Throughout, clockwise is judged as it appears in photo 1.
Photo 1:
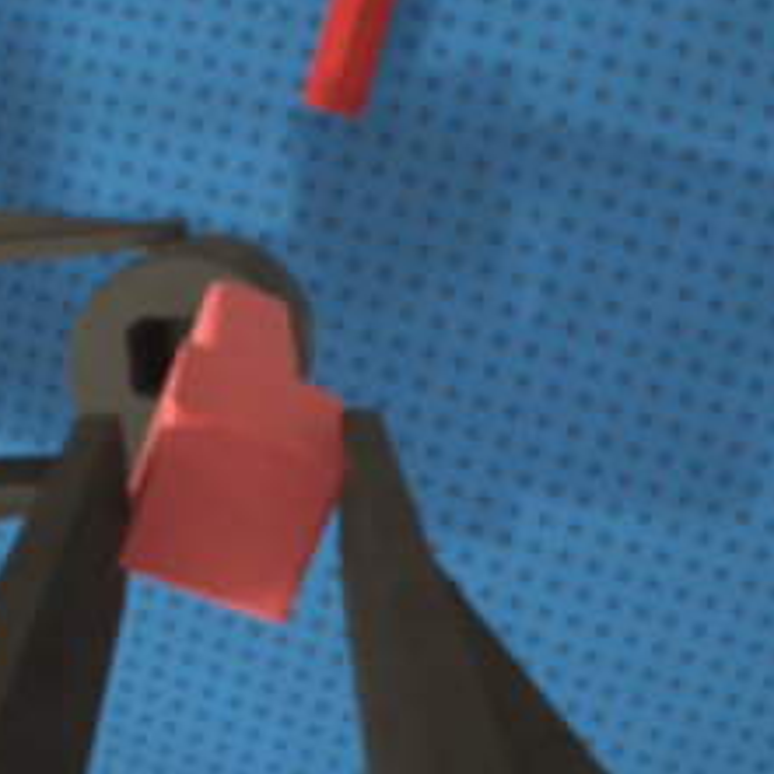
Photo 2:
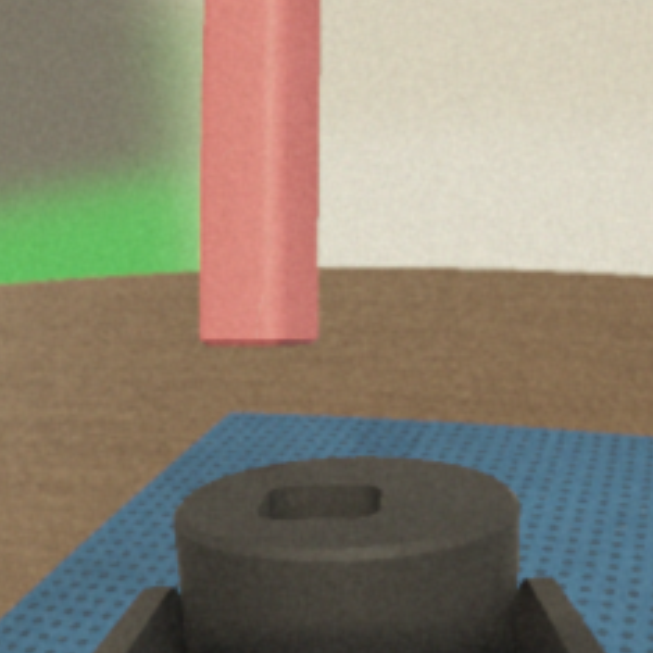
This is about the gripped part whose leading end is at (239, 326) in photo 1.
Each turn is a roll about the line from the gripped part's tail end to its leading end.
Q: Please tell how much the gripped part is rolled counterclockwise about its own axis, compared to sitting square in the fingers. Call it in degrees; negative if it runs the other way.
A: -22
